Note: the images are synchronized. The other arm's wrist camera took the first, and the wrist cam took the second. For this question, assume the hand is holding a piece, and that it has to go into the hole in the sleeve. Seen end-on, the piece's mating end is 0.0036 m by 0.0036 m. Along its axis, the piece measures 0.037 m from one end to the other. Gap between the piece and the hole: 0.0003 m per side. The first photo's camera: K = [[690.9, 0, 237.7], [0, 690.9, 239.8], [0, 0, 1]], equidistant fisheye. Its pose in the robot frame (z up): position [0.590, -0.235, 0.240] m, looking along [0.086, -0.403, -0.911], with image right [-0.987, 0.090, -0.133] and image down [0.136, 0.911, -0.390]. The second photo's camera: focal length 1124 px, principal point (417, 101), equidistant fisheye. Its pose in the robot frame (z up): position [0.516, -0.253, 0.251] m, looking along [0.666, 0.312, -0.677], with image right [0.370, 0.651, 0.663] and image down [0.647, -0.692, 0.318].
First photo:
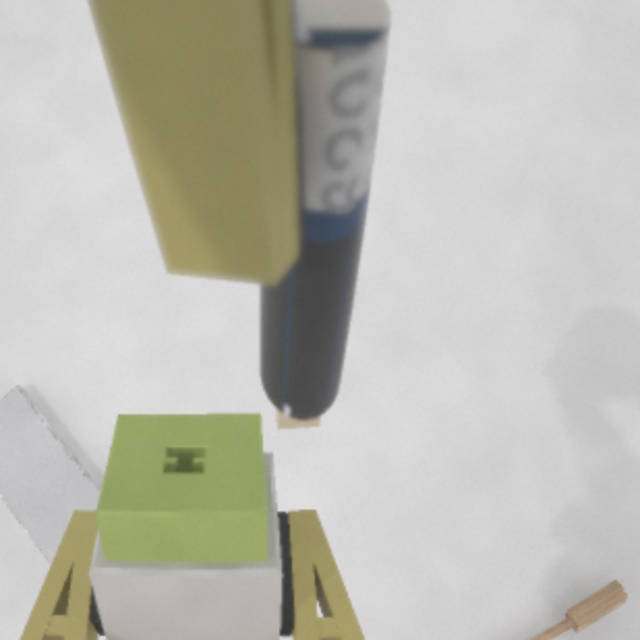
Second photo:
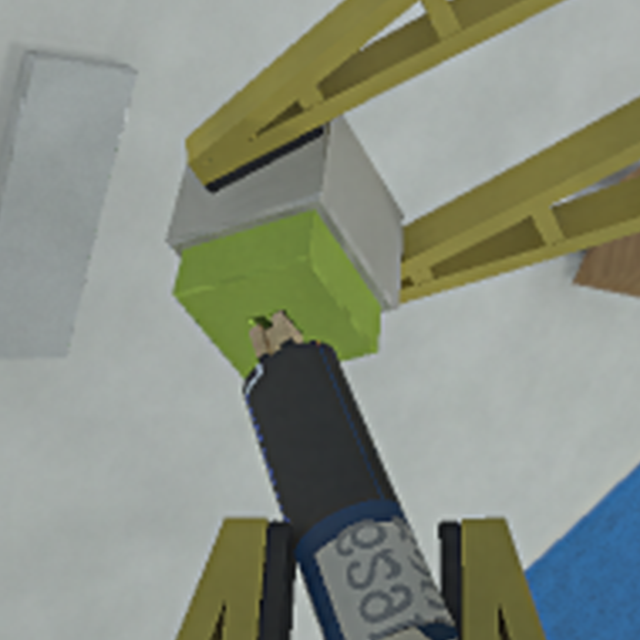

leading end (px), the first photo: (296, 411)
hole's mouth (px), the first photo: (184, 458)
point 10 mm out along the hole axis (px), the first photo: (178, 381)
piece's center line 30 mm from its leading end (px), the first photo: (318, 120)
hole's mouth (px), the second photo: (276, 327)
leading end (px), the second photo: (274, 331)
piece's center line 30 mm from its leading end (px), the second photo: (367, 582)
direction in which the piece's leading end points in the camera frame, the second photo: [-0.32, -0.46, 0.83]
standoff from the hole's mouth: 11.5 mm
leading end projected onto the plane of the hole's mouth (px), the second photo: (287, 243)
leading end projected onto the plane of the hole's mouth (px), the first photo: (293, 504)
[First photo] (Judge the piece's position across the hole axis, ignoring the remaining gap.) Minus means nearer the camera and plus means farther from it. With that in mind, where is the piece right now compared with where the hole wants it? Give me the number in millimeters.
-7.3 mm
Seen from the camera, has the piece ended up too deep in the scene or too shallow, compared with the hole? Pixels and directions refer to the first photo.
Too shallow
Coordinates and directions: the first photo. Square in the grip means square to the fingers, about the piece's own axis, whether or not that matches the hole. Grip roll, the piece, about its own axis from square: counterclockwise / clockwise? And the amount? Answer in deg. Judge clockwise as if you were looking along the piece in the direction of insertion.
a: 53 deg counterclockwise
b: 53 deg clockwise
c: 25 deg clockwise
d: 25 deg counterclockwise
d
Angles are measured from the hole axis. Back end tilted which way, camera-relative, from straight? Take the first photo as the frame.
Toward the camera.
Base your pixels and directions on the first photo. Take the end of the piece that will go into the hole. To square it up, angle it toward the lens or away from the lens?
Toward the lens
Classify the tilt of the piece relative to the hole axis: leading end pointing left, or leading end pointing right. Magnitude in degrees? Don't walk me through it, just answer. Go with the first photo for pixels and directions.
right, 1 deg
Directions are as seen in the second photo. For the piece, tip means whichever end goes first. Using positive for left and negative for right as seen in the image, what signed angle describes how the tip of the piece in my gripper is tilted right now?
18°
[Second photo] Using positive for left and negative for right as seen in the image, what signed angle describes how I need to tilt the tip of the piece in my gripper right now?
-18°
